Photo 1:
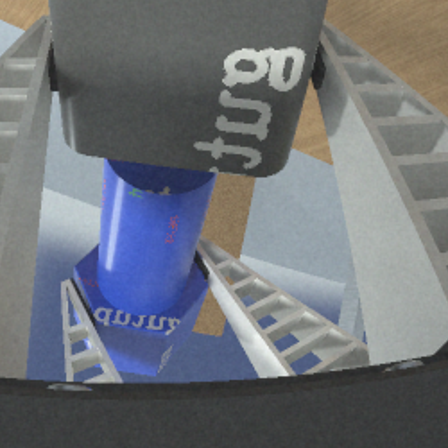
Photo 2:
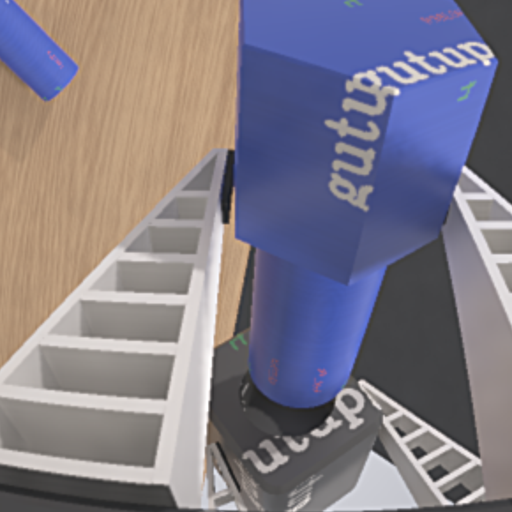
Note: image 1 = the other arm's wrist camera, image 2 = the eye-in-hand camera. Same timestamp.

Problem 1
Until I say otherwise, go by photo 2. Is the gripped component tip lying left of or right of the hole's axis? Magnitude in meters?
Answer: 0.0031 m right
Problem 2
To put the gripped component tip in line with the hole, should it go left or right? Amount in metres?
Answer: 0.0031 m left
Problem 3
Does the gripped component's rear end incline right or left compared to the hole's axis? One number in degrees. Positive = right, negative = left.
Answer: 4
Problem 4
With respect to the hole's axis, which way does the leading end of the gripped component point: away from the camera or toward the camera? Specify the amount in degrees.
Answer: 1° toward
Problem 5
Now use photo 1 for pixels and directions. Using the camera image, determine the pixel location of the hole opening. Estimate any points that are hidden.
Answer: (177, 84)
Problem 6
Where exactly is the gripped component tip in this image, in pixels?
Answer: (163, 148)
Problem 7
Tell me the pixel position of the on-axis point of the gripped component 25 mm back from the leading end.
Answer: (154, 205)
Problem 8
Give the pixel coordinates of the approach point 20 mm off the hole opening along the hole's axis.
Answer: (173, 140)
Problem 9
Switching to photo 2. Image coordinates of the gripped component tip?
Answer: (299, 362)
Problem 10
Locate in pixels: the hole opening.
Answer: (287, 393)
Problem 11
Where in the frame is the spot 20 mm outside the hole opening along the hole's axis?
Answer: (289, 363)
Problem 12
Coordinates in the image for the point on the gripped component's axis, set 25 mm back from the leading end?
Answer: (309, 314)
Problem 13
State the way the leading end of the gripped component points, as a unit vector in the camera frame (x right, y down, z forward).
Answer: [-0.06, 0.75, 0.66]
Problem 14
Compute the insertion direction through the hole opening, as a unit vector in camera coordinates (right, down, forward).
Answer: [0.01, 0.74, 0.67]
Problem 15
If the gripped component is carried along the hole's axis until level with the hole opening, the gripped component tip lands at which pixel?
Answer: (297, 393)
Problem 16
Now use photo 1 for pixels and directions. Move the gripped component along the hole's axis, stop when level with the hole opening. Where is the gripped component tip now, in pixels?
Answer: (166, 88)
